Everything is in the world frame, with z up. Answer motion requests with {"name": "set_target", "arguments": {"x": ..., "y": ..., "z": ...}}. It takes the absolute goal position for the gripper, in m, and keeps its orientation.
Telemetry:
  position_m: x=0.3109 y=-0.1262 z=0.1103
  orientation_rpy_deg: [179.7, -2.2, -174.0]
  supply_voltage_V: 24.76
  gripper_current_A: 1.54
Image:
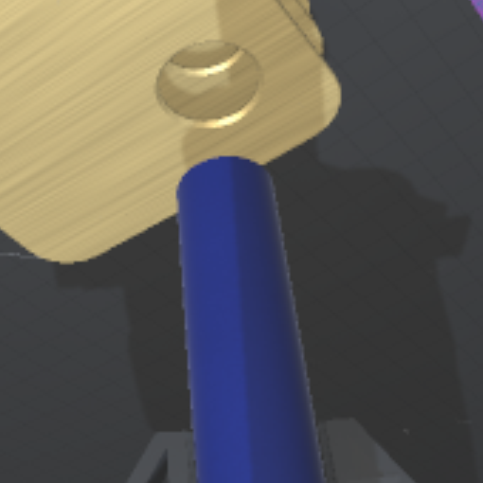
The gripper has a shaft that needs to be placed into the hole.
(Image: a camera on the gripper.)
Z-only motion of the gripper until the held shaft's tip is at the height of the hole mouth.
{"name": "set_target", "arguments": {"x": 0.3109, "y": -0.1262, "z": 0.0861}}
